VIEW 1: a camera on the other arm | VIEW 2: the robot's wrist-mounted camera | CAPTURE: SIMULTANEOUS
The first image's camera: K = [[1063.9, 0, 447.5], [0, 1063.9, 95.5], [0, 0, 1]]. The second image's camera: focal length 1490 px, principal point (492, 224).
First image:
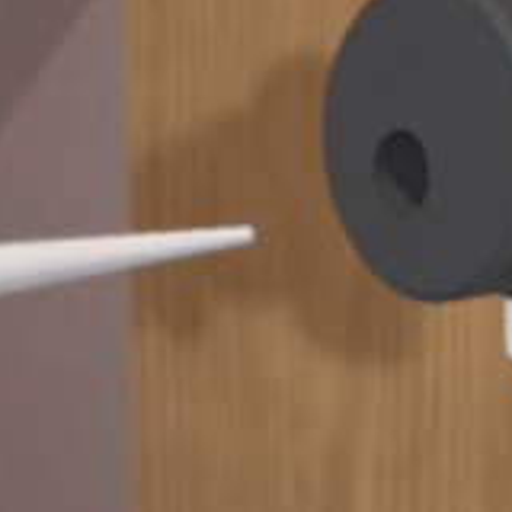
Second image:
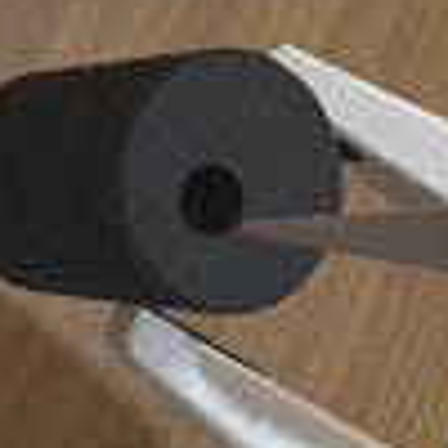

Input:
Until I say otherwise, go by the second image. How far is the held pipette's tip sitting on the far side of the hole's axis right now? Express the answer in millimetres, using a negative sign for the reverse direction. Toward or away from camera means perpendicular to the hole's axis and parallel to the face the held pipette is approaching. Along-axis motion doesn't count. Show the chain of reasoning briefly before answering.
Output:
The second image: tip at (246, 228), hole at (212, 200)
The first image: tip at (248, 234), hole at (400, 173)
Let g be the gap along the axis, d the offset away from the second image's camera, and s the offset downward in the second image
s ≈ 3.6 mm
In the second image it looks 4.3 mm out along the axis: 0.51 g + 0.86 d - 0.01 s = 4.3
In the first image it looks 16.3 mm out along the axis: 0.77 g - 0.59 d - 0.24 s = 16.3
Solving: g = 18.0 mm, d = -5.6 mm
=> -5.6

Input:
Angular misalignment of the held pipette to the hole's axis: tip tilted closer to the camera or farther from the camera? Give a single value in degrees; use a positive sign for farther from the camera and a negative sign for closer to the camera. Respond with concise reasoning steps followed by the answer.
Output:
If it were straight, the held pipette would be seen about 32° from end-on
It's seen about 27° from end-on
Its tail end leans 32 - 27 = 5° closer to the camera, so its tip points farther from the camera
=> 5

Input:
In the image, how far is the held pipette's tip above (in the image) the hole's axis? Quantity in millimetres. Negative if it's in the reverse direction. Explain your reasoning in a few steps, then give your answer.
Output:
Tip at (246, 228), hole at (212, 200)
Gap along the axis ≈ 18.0 mm
Pushed straight in, it lands at (175, 225)
Its miss has a component of 26.0 px down in the image
Scale that way ≈ 7.32 px/mm
Offset = 26.0 / 7.32 = 3.6 mm
=> -3.6

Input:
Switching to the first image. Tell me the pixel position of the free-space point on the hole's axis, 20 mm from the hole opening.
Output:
(248, 182)

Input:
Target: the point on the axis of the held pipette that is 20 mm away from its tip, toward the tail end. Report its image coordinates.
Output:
(55, 261)

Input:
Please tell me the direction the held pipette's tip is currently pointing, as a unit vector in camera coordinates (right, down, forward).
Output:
[0.79, -0.05, 0.61]

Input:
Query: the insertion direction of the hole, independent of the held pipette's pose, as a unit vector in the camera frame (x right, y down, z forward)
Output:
[0.74, 0.00, 0.67]

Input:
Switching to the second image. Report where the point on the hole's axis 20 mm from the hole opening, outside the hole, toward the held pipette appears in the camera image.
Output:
(293, 201)

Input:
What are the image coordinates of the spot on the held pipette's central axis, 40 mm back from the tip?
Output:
(421, 237)

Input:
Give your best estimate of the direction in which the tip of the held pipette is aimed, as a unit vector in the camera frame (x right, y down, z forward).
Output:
[-0.59, -0.02, 0.81]

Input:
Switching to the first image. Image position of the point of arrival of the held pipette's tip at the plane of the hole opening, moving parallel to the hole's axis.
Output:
(382, 221)

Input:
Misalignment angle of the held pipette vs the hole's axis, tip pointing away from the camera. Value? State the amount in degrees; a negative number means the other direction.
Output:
-5

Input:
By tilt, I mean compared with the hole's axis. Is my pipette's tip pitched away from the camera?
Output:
No.
